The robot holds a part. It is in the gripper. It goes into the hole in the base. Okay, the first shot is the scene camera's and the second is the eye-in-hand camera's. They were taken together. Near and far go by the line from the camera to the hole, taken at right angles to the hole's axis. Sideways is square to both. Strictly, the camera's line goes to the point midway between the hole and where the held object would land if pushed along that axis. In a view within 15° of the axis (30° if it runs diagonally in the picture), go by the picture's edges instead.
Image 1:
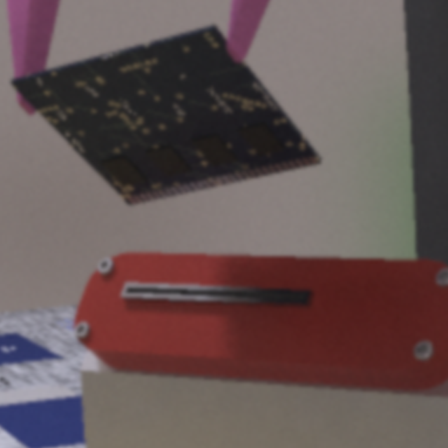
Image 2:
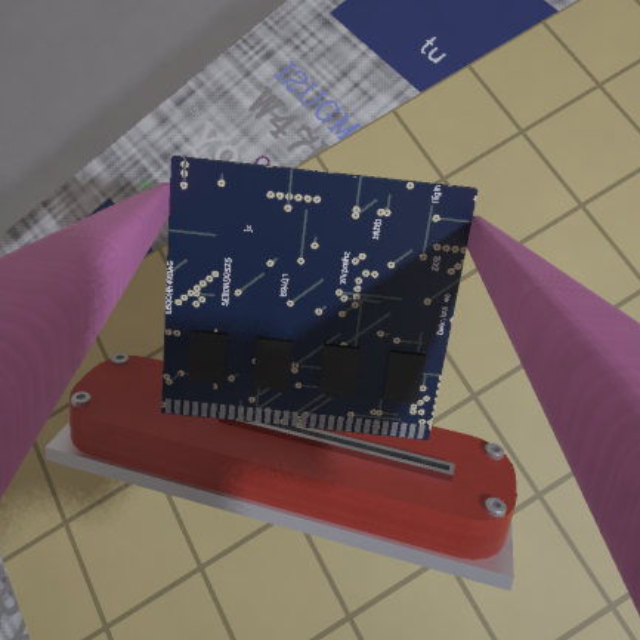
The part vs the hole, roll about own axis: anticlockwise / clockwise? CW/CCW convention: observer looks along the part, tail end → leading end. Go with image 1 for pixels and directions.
Anticlockwise
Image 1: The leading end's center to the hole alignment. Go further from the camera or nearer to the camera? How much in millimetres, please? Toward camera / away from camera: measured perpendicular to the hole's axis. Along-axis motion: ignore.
Nearer, 8.8 mm
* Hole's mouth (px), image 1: (212, 293)
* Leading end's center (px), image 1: (223, 183)
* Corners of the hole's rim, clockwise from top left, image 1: (129, 286), (303, 293), (301, 300), (127, 292)
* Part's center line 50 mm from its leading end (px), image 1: (127, 75)
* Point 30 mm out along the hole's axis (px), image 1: (157, 237)
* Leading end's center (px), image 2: (295, 425)
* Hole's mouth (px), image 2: (334, 439)
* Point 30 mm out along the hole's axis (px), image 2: (348, 338)
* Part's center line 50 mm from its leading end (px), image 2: (320, 214)
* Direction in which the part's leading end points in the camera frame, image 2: [-0.10, 0.94, 0.33]
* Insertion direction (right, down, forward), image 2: [-0.10, 0.94, 0.33]
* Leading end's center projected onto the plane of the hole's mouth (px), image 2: (287, 494)
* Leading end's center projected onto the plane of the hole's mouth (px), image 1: (256, 220)
